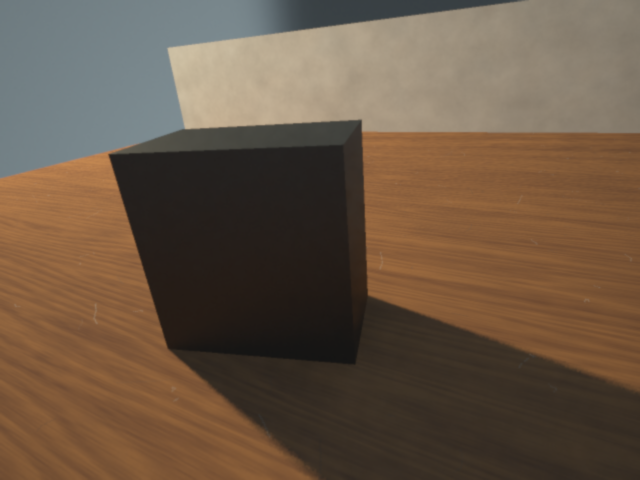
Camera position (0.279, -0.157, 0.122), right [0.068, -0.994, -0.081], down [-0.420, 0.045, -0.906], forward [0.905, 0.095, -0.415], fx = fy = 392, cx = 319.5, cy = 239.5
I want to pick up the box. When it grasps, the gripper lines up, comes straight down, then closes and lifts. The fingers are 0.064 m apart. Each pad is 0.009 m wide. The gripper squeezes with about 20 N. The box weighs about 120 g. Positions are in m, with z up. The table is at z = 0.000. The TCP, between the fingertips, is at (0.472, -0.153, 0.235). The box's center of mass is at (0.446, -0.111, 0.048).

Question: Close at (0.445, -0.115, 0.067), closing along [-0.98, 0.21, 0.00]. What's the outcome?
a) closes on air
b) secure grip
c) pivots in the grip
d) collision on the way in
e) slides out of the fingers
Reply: b
